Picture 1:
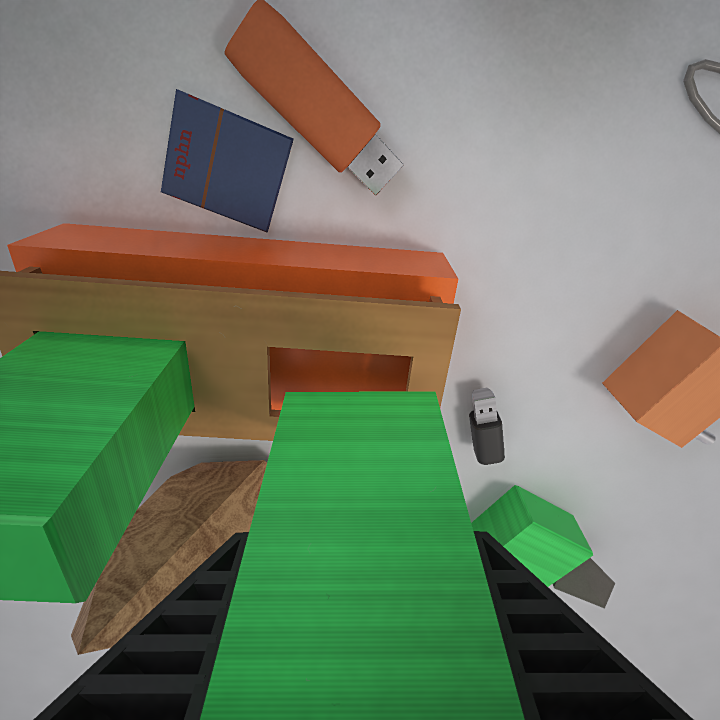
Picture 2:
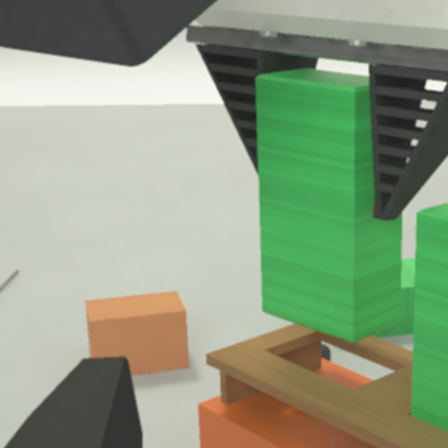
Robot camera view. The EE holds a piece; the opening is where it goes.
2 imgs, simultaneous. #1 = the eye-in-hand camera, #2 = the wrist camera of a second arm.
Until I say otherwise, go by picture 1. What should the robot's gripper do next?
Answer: Twist the piece 5° clockwise, as seen from its rear end. Shift the piece 6.5 mm left and 4.8 mm closer to the camera. Then slide it straight in.
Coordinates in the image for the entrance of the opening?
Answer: (338, 387)
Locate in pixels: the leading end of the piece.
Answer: (360, 423)
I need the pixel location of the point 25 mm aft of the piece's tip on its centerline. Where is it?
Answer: (361, 494)
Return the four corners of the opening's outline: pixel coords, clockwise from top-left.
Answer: (266, 346), (413, 356), (402, 424), (269, 416)
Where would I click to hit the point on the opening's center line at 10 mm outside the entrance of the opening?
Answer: (336, 408)
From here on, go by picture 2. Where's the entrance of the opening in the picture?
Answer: (334, 357)
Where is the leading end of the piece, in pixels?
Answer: (330, 318)
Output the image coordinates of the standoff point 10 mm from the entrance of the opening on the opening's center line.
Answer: (334, 327)
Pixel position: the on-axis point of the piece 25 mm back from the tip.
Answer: (330, 242)
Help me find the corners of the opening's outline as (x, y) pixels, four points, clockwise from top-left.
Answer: (263, 350), (319, 330), (407, 366), (352, 389)
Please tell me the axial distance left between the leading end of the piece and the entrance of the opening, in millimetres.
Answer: 9.8
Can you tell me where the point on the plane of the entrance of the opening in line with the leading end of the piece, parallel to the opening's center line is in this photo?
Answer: (330, 347)
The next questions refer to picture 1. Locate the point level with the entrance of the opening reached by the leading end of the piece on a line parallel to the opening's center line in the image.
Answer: (360, 402)
